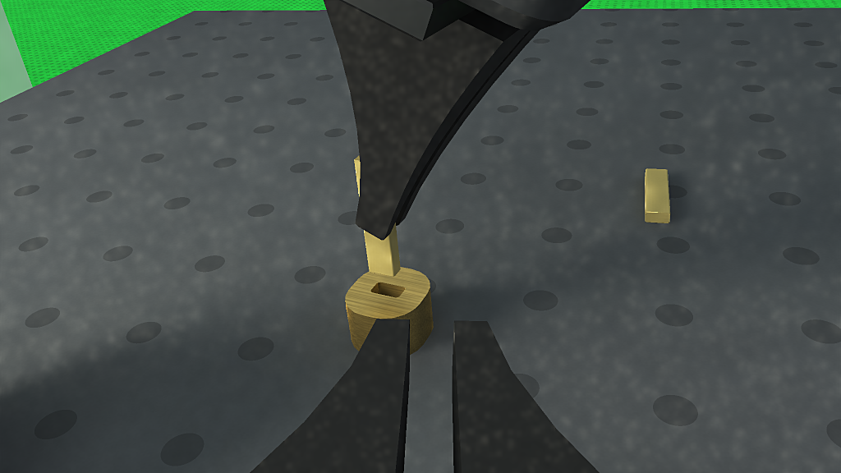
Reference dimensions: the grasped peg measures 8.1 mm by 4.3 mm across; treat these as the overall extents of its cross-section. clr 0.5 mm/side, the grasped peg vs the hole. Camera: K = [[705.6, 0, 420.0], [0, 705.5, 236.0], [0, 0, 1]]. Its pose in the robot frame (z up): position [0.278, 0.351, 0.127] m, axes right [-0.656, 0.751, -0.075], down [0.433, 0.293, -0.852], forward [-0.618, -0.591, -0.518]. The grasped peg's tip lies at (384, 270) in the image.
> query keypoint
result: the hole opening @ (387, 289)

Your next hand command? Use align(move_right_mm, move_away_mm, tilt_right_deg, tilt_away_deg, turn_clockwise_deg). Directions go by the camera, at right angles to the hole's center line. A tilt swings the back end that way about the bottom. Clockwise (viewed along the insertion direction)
align(0.2, -0.1, 0, 0, 0)
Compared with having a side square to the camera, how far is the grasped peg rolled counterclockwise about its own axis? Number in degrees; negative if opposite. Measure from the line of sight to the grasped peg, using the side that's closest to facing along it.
-31.1
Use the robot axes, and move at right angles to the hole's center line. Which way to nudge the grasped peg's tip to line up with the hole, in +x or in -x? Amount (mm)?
0 mm
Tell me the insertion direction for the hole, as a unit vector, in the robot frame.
[0.00, 0.00, -1.00]
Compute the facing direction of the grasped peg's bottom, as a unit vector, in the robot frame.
[0.00, 0.00, -1.00]
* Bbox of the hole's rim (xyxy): [369, 281, 406, 298]
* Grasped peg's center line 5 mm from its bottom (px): (383, 255)
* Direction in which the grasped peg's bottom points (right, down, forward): [0.07, 0.85, 0.52]
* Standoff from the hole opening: 7 mm
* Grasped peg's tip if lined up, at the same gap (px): (385, 270)
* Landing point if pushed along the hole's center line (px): (387, 289)
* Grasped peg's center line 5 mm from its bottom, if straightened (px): (383, 255)
